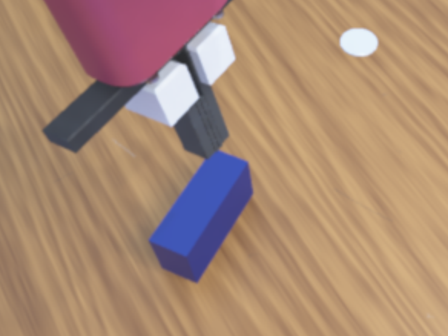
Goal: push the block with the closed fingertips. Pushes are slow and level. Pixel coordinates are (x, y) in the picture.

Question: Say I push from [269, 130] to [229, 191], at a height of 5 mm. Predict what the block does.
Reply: It slides along with almost no turn.
